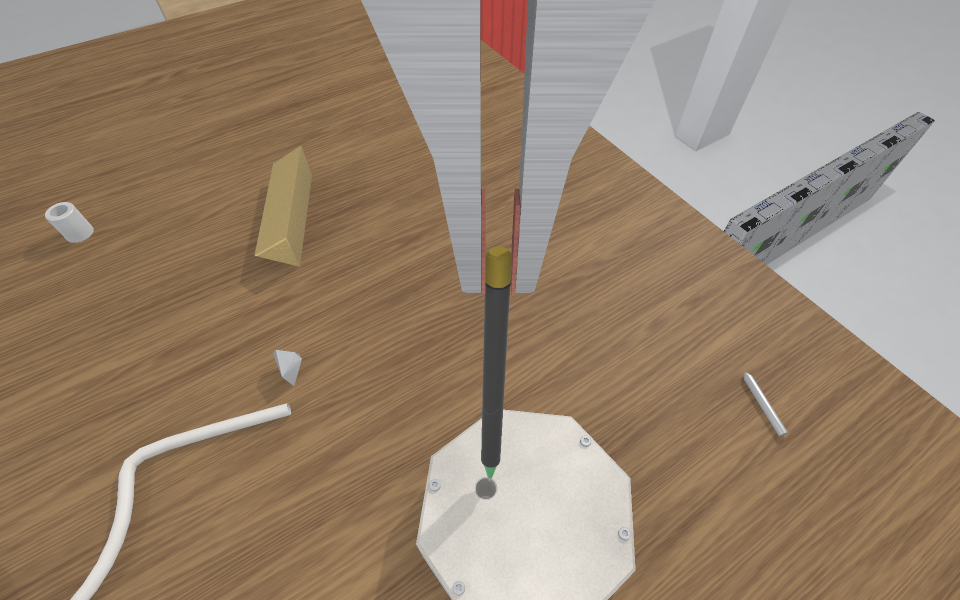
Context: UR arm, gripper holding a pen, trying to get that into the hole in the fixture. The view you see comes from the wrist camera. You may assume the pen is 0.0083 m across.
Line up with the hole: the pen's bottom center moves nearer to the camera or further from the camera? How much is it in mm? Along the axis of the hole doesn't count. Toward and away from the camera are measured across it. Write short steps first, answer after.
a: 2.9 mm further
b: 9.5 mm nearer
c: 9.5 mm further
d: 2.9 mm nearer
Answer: Bottom at (489, 480), hole at (485, 488)
Gap along the axis ≈ 1.5 mm
Pushed straight in, it lands at (489, 481)
Its miss has a component of 6.7 px further from the camera
Scale that way ≈ 2.29 px/mm
Offset = 6.7 / 2.29 = 2.9 mm
Answer: d

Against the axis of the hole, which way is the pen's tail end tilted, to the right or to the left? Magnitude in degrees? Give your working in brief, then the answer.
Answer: Bottom at (489, 480)
50 mm back along its center line: (493, 401)
If it were straight, that would be at (491, 439)
The difference has a component of 0.8 px to the right
At about 2.67 px/mm, that's 0.8 / 2.67 = 0.3 mm
Its tail end leans asin(0.3 / 50) = 0° that way
Answer: 0 degrees

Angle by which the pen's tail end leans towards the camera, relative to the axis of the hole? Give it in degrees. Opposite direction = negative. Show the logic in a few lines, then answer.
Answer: Bottom at (489, 480)
50 mm back along its center line: (493, 401)
If it were straight, that would be at (491, 439)
The difference has a component of 41.2 px further from the camera
At about 2.52 px/mm, that's 41.2 / 2.52 = 16.3 mm
Its tail end leans asin(16.3 / 50) = 19° that way, so its bottom points nearer to the camera
Answer: -19

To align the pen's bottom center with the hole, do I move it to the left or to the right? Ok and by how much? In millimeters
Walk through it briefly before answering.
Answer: Bottom at (489, 480), hole at (485, 488)
Gap along the axis ≈ 1.5 mm
Pushed straight in, it lands at (489, 481)
Its miss has a component of 3.7 px to the right
Scale that way ≈ 2.25 px/mm
Offset = 3.7 / 2.25 = 1.6 mm
Answer: 1.6 mm left
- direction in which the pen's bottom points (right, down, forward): [-0.02, 0.81, 0.58]
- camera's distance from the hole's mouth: 23.9 cm
